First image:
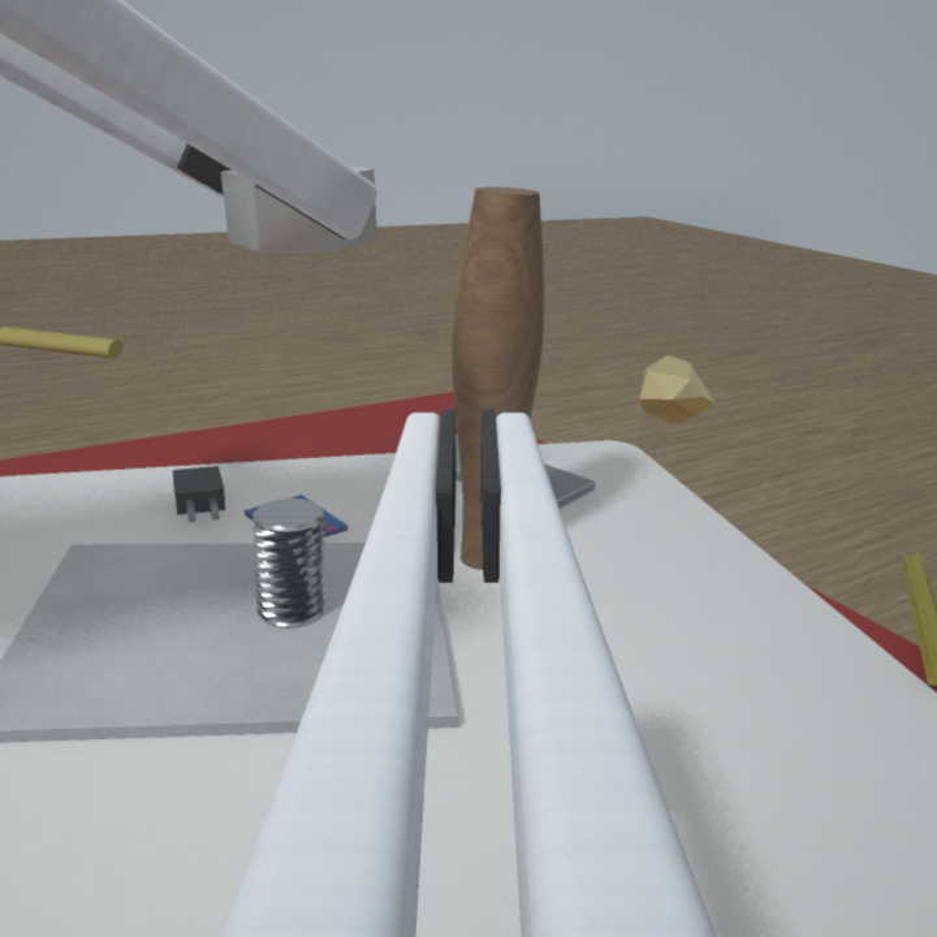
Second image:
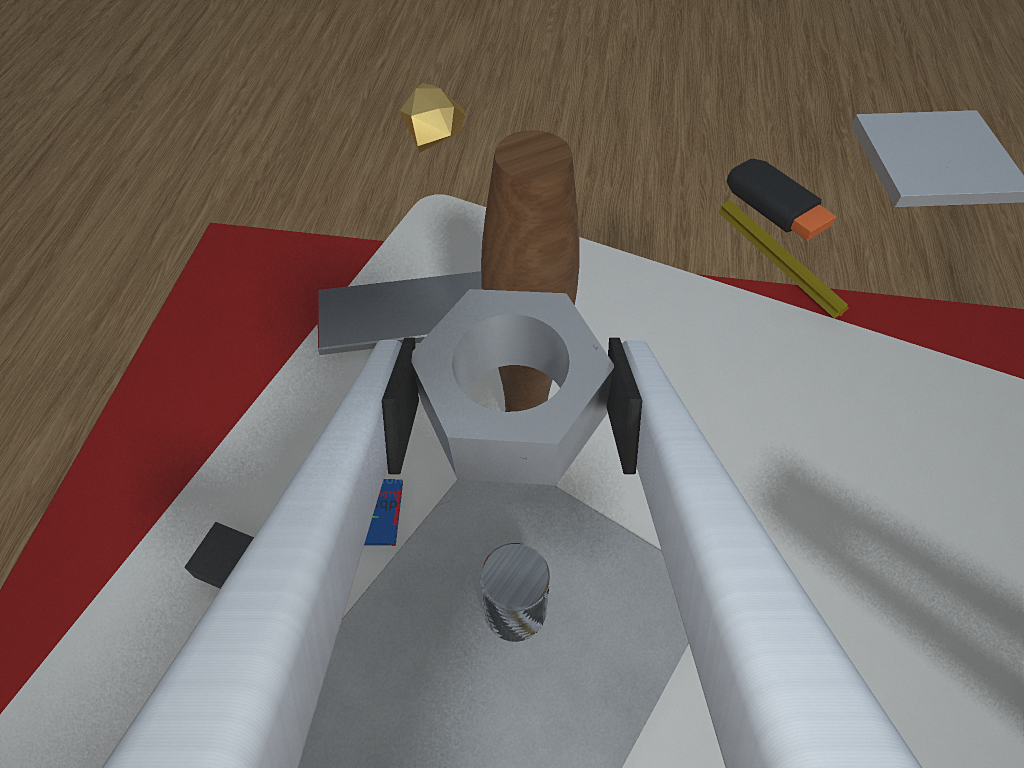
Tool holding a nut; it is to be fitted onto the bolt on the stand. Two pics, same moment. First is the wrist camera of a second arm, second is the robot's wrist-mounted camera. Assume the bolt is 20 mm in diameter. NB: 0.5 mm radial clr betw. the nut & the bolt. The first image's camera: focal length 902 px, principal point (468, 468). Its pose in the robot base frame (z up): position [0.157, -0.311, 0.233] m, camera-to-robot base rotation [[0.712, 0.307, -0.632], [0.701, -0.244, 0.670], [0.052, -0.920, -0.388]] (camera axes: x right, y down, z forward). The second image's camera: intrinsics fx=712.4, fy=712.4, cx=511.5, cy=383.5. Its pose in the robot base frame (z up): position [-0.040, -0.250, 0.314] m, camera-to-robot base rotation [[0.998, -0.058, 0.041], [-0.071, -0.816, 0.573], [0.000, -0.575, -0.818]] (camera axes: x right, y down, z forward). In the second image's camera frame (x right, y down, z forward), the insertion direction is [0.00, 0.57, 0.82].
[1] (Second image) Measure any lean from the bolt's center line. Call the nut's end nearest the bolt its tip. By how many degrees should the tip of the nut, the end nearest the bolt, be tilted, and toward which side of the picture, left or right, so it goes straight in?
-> 1.9° to the left

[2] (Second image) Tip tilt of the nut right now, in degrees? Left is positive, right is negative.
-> -1.9°

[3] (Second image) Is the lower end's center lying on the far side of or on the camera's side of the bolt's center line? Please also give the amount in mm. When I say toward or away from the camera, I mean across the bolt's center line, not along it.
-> 7.0 mm to the far side

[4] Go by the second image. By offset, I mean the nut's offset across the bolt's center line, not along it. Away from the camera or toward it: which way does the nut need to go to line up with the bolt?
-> toward

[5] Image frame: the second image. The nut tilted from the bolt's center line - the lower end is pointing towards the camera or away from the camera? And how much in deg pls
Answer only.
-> 3.0° away

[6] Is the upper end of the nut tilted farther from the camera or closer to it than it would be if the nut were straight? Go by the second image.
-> closer

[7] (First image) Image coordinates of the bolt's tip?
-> (288, 512)

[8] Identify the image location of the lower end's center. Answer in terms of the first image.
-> (303, 241)

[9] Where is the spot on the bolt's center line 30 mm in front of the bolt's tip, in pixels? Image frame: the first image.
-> (285, 410)

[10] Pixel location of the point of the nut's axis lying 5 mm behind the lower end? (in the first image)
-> (302, 220)

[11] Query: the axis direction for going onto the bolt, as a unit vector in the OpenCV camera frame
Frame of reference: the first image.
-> [-0.05, 0.92, 0.39]

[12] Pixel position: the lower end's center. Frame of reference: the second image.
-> (513, 408)

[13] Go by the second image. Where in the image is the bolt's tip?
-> (515, 574)

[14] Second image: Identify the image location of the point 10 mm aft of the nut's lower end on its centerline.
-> (511, 381)

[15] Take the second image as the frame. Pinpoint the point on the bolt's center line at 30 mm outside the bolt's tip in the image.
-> (515, 530)

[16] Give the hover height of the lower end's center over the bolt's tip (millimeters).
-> 73.6

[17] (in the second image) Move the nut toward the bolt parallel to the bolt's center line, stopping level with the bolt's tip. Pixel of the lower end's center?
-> (513, 550)

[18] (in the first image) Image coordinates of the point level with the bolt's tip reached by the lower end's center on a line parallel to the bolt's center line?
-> (308, 505)

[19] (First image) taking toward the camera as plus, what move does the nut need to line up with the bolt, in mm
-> +4.1 mm

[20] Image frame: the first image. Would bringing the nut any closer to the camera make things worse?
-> No
